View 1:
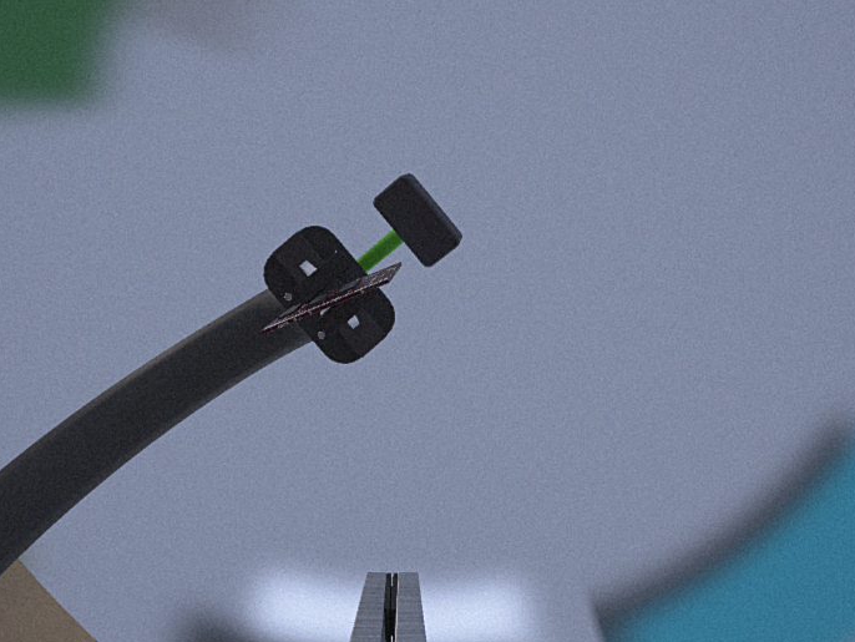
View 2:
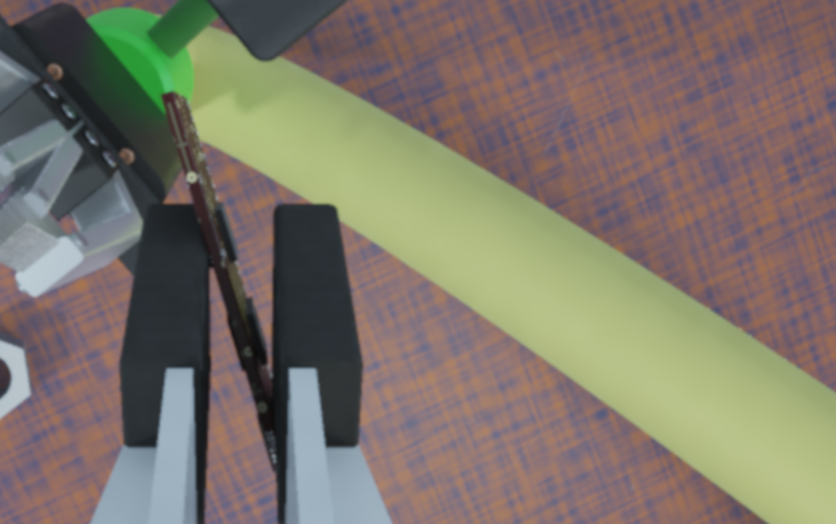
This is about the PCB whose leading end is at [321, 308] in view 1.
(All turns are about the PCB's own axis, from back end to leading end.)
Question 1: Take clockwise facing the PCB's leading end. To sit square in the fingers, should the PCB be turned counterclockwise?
Yes
